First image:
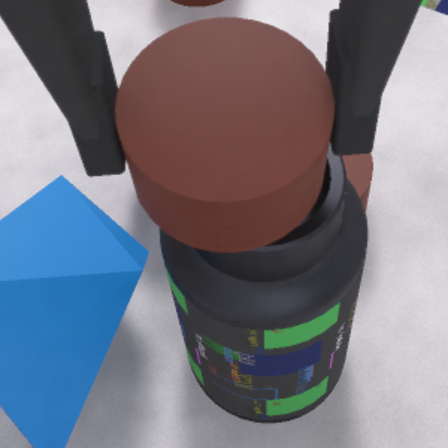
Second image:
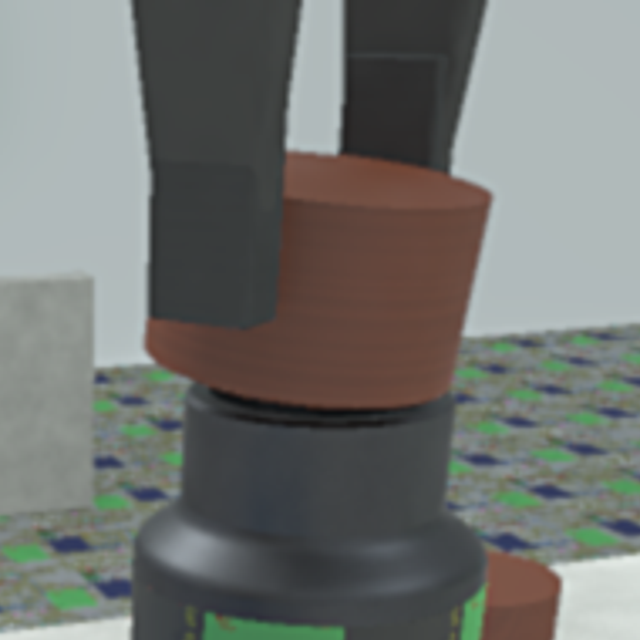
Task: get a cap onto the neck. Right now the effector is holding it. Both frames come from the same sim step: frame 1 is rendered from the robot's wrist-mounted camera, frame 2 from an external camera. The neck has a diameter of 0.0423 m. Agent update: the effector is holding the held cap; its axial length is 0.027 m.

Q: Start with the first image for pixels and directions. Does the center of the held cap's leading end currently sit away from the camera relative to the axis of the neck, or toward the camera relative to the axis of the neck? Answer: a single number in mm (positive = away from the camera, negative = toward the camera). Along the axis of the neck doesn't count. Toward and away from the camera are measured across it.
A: 0
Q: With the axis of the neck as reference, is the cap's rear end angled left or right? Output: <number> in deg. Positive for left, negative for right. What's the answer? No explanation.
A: -1.0
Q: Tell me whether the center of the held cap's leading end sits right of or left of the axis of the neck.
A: left
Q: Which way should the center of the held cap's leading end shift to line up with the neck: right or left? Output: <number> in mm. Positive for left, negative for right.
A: -8
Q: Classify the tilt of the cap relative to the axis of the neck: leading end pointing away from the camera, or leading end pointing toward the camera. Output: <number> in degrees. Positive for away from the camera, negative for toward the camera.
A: 6.1
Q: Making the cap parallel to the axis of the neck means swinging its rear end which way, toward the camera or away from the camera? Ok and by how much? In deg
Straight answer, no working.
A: away, 6.1°
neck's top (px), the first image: (260, 173)
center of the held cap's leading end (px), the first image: (227, 161)
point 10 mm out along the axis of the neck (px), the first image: (260, 149)
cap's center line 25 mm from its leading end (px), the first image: (224, 106)
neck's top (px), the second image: (319, 390)
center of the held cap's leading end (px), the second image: (295, 362)
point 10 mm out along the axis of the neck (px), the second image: (324, 324)
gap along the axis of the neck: 6 mm
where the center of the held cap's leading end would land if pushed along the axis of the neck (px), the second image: (293, 399)
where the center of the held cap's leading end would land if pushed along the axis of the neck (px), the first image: (228, 174)
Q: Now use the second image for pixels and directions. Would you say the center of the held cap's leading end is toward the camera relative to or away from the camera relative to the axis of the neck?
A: toward
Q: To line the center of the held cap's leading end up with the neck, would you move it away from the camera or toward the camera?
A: away
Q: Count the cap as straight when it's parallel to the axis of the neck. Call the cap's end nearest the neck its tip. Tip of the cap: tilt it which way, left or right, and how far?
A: 5.9° to the right
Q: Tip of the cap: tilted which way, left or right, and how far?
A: 5.9° to the left
